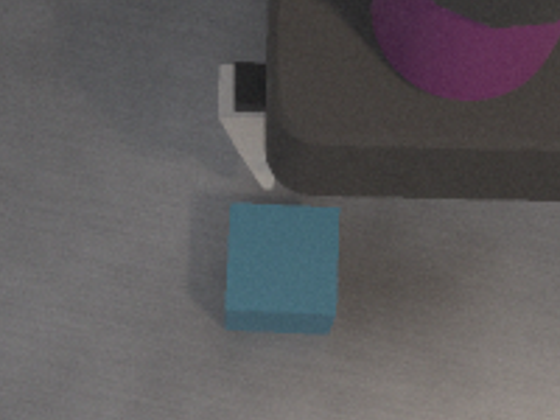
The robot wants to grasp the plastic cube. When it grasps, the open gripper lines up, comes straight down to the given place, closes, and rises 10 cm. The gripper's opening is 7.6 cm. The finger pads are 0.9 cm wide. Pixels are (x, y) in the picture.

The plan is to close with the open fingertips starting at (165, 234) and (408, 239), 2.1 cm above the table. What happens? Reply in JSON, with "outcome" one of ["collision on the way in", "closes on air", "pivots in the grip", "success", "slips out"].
{"outcome": "success"}
